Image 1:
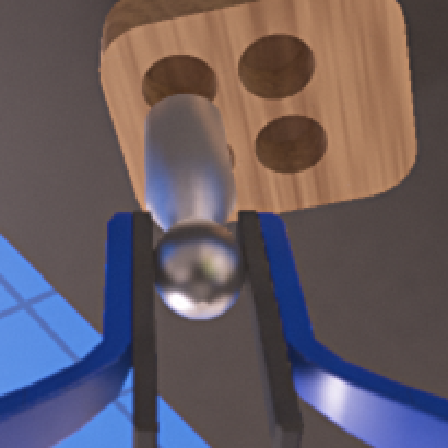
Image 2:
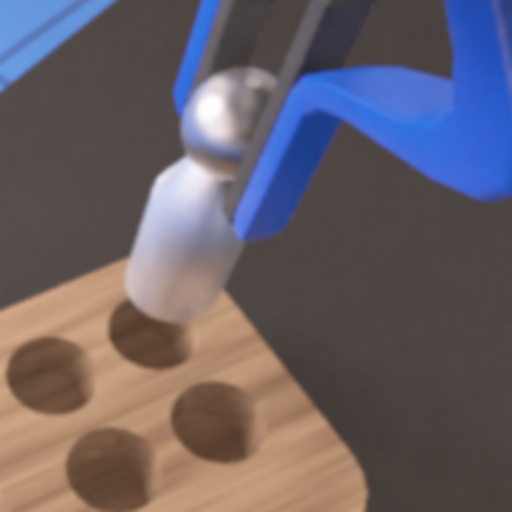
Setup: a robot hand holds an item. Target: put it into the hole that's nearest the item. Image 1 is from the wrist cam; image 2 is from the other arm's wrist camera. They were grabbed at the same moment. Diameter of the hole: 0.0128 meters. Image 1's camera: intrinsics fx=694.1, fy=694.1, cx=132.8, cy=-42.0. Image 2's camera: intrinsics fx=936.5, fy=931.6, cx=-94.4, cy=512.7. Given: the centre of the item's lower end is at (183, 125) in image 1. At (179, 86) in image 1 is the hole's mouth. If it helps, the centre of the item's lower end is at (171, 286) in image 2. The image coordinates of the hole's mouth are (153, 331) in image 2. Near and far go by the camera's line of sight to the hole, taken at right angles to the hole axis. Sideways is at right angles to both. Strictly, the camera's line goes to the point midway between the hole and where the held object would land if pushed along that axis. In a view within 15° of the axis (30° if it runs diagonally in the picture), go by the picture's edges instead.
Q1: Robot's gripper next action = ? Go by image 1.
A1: It's lined up and straight, so slide it straight in.
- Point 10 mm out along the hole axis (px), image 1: (183, 124)
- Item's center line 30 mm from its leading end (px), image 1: (200, 289)
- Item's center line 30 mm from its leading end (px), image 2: (245, 100)
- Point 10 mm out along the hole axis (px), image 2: (170, 286)
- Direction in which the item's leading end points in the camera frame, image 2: [0.01, 0.41, 0.91]
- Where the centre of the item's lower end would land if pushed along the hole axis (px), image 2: (153, 331)
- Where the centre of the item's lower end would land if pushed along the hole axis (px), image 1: (179, 86)
